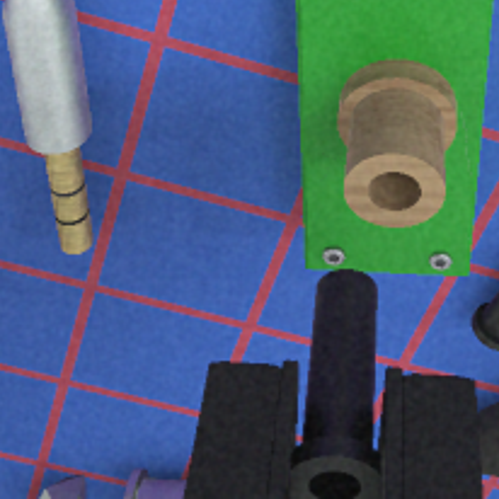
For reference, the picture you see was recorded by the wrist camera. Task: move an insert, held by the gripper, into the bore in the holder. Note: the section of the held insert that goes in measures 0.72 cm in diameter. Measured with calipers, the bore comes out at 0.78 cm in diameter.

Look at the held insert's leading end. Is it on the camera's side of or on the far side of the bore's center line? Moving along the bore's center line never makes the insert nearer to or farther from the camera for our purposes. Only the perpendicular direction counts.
Camera's side
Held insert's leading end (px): (346, 290)
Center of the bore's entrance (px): (394, 191)
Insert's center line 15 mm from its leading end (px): (339, 410)
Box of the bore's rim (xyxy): [367, 172, 421, 210]
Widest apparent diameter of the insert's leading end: 61 px
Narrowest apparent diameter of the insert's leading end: 42 px
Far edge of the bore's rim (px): (393, 210)
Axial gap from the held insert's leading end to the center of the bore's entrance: 27.1 mm
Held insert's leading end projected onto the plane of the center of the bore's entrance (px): (360, 128)
